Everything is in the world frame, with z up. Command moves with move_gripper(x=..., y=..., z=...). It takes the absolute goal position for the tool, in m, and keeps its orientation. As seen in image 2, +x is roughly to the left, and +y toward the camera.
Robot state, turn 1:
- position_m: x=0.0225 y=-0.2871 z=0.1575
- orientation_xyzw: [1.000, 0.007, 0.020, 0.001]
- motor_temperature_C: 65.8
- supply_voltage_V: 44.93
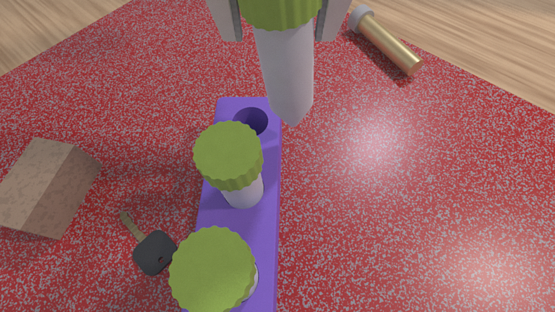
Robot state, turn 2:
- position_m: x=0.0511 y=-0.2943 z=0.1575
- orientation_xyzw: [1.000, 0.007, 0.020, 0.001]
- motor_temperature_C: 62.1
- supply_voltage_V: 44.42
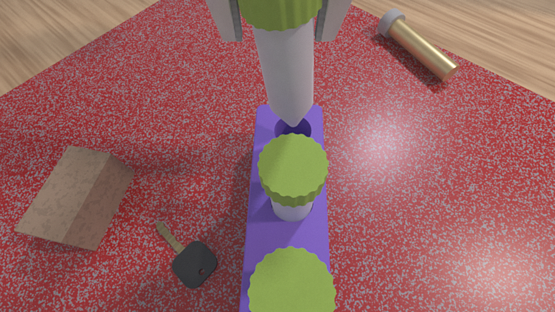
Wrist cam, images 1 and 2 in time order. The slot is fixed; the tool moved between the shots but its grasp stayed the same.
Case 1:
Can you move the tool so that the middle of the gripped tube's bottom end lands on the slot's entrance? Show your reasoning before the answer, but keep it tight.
Now at x=0.0511 y=-0.2943 z=0.1575
Move by x=0.0001 y=-0.0042 z=-0.0149
x: 0.0511 + 0.0001 = 0.0512
y: -0.2943 - 0.0042 = -0.2985
z: 0.1575 - 0.0149 = 0.1426
So: move_gripper(x=0.0512, y=-0.2985, z=0.1426)
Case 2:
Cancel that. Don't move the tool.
move_gripper(x=0.0511, y=-0.2943, z=0.1575)
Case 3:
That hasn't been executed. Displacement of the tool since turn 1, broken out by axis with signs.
x=0.0286 y=-0.0072 z=0.0000
